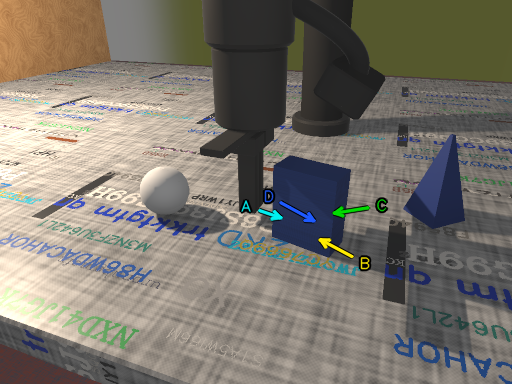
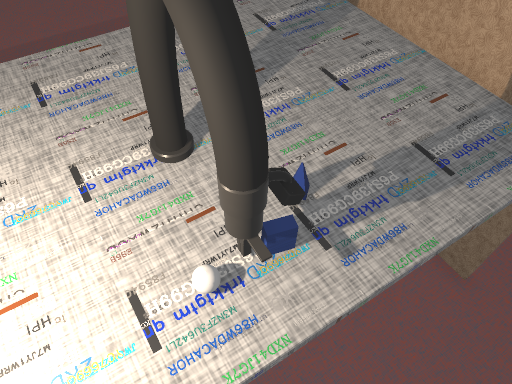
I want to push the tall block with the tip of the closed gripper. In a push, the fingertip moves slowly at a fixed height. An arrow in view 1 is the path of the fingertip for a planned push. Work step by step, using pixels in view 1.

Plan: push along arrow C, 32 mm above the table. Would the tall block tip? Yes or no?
Center of mass: (309, 205)
Path: (367, 207) to (334, 213)
The push is 32 mm up, and the edge of the base is 22 mm past the center of mass.
Tipping takes table friction over about 0.7, and most tables have less.
Answer: No
